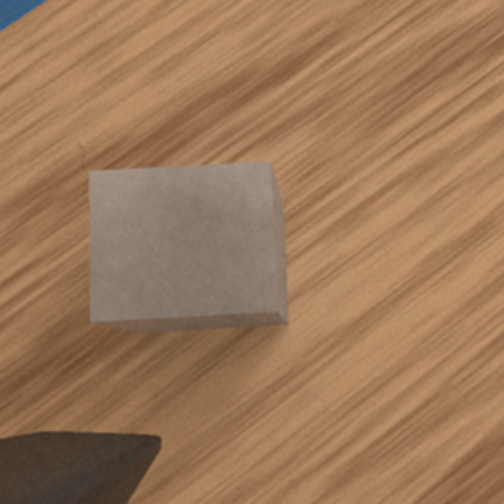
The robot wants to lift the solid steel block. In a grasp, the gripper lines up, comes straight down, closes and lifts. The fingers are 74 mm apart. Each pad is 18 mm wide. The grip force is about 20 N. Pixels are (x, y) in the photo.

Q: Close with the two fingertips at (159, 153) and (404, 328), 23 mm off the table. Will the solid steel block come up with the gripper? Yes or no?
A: No
